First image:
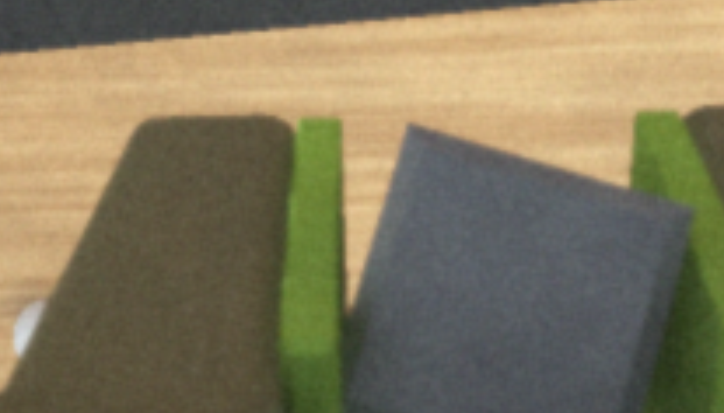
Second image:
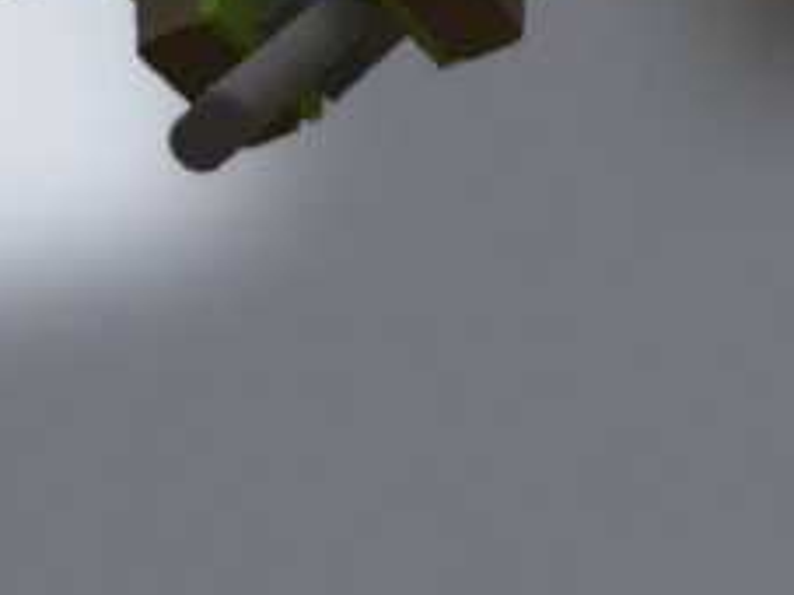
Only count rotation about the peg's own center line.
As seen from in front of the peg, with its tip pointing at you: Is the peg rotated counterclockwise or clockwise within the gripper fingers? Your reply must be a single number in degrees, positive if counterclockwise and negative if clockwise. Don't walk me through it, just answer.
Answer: 18.5
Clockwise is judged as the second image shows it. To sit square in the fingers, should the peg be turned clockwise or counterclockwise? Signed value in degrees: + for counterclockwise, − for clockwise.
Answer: -18.5
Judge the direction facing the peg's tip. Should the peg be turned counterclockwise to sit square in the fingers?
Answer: No
